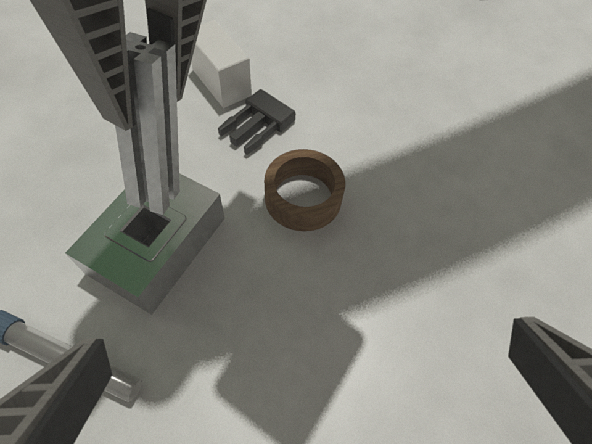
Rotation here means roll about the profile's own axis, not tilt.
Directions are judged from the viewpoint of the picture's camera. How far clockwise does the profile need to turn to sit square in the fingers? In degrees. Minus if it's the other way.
15
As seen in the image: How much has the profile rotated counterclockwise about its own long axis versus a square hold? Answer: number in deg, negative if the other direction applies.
15
